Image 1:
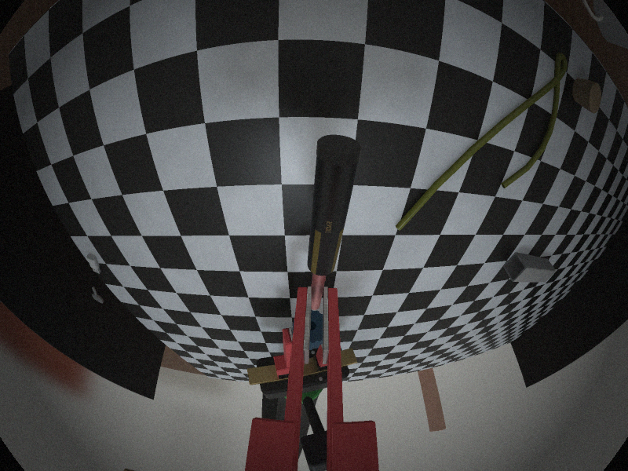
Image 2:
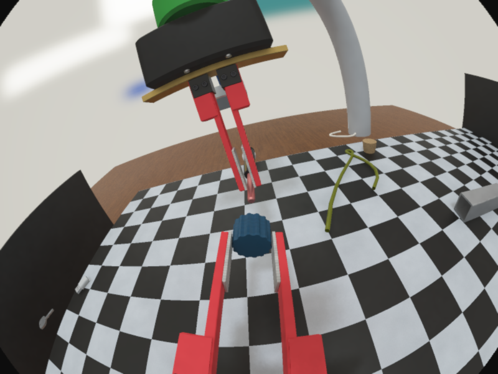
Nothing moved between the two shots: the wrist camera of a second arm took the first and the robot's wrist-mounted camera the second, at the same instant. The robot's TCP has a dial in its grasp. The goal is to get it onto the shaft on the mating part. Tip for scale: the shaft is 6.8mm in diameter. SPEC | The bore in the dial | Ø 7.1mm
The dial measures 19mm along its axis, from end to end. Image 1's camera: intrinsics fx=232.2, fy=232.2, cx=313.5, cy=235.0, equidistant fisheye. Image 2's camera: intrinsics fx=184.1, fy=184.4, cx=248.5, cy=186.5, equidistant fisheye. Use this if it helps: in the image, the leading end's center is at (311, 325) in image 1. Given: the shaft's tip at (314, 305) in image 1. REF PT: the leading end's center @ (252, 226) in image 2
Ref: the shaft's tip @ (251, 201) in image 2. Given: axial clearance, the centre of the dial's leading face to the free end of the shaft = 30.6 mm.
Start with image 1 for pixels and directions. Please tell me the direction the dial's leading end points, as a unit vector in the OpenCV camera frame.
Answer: [0.11, -0.69, -0.71]
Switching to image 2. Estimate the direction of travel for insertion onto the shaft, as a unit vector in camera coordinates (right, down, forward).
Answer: [-0.01, -0.58, 0.81]
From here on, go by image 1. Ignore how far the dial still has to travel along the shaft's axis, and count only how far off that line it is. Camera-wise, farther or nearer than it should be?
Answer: Nearer
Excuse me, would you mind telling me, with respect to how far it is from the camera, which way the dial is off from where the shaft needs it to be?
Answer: Too near the camera
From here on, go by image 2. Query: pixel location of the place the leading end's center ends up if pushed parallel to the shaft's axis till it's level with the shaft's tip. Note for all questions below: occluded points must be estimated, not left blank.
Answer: (251, 199)
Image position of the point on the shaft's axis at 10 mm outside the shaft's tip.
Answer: (251, 208)
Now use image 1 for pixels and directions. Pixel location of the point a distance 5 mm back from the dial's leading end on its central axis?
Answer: (310, 328)
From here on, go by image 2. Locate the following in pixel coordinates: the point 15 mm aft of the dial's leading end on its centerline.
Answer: (251, 242)
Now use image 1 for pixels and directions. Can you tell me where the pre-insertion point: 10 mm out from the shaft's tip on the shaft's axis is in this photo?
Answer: (313, 312)
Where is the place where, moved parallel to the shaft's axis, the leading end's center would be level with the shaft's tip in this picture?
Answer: (314, 307)
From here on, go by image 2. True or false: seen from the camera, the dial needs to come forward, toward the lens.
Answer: False
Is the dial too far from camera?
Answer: No
